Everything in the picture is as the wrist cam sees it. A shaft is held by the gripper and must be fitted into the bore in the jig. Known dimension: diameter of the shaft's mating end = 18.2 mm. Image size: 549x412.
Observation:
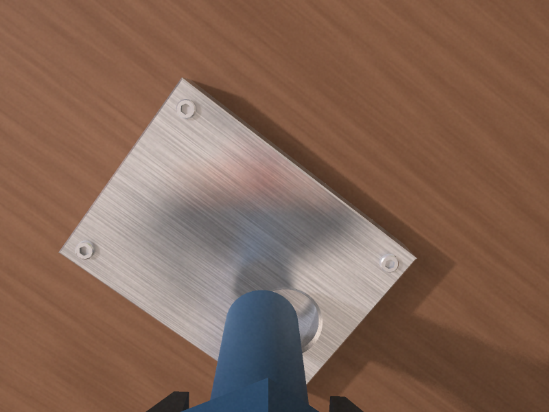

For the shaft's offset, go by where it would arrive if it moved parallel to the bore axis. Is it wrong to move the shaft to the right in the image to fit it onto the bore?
No

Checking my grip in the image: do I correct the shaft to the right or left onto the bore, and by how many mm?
Right, 6.0 mm

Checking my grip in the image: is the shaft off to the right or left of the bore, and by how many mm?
Left, 6.0 mm

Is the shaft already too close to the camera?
Yes

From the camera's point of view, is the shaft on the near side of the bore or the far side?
The near side.
